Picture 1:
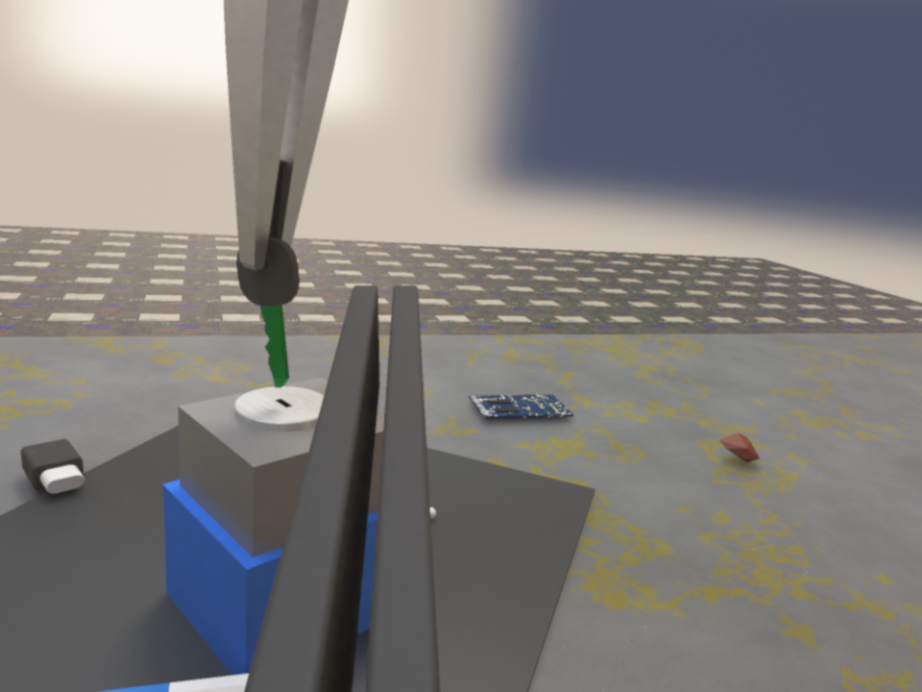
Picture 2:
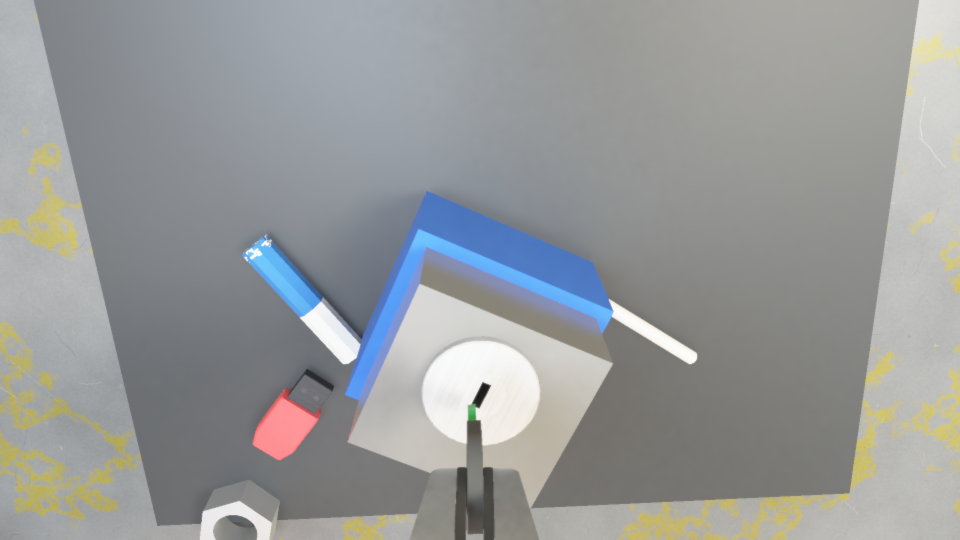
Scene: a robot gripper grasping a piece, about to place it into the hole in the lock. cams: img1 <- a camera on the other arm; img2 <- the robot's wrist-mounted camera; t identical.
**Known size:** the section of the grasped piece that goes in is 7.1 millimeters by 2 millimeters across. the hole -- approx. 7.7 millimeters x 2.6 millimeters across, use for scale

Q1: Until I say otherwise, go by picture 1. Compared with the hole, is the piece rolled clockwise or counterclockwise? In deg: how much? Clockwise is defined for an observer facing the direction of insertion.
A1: Counterclockwise, 24°
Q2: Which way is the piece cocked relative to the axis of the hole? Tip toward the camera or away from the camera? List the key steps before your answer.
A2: Tip at (279, 386)
30 mm back along its center line: (270, 295)
If it were straight, that would be at (281, 297)
The difference has a component of 2.4 px away from the camera
At about 0.78 px/mm, that's 2.4 / 0.78 = 3.1 mm
Its back end leans asin(3.1 / 30) = 6° that way, so its tip points toward the camera
Answer: Toward
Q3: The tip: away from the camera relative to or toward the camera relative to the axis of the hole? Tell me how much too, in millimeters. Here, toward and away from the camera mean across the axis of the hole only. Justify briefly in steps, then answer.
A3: Picture 1: tip at (279, 386), hole at (283, 403)
Picture 2: tip at (471, 408), hole at (480, 395)
Let g be the gap along the axis, d the offset away from picture 1's camera, and s the offset to the right in picture 1
s ≈ -1.5 mm
In picture 1 it looks 5.3 mm out along the axis: 0.92 g + 0.39 d = 5.3
In picture 2 it looks -2.5 mm across the axis (right is positive): 0.83 d + 0.56 s = -2.5
Solving: g = 6.6 mm, d = -2.0 mm
Answer: Toward, 2.0 mm
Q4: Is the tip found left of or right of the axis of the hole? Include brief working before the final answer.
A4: Tip at (279, 386), hole at (283, 403)
Gap along the axis ≈ 6.6 mm
Pushed straight in, it lands at (279, 405)
Its miss has a component of 4.6 px left
Scale that way ≈ 3.13 px/mm
Offset = 4.6 / 3.13 = 1.5 mm
Answer: Left
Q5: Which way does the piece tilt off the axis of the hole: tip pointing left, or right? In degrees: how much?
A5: Right, 7°
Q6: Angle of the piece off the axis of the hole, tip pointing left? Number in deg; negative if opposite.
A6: -7
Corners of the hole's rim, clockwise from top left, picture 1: (274, 400), (281, 398), (293, 406), (286, 407)
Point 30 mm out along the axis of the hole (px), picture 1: (285, 316)
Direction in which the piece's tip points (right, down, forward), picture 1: [0.04, 0.97, 0.23]
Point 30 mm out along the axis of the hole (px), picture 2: (482, 461)
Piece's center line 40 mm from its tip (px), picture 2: (474, 481)
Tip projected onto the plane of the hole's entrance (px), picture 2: (471, 395)
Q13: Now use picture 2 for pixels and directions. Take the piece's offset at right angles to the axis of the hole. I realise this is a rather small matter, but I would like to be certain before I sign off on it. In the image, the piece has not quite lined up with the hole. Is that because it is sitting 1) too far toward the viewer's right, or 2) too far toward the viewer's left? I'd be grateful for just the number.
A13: 2
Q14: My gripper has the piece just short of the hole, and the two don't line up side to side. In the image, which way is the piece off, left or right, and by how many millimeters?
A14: Left, 2.5 mm
